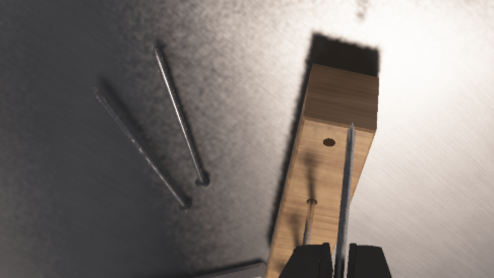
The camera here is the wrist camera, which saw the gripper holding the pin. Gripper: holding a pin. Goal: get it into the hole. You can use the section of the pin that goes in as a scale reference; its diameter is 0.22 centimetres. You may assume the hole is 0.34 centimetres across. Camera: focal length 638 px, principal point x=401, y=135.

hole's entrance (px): x=329, y=142
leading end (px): x=352, y=122
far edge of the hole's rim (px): x=328, y=146
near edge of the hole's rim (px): x=329, y=138
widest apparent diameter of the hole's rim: 13 px
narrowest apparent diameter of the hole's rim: 8 px
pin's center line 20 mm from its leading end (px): x=346, y=183
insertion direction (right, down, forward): [0.02, -0.72, 0.70]
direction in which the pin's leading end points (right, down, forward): [0.01, -0.75, 0.67]
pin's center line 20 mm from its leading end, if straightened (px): x=346, y=181

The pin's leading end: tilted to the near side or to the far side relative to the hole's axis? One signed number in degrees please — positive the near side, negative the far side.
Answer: 2

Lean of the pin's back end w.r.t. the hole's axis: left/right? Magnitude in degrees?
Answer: 1° right

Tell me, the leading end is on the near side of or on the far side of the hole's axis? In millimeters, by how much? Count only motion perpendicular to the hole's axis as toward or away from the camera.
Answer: 10.7 mm to the near side
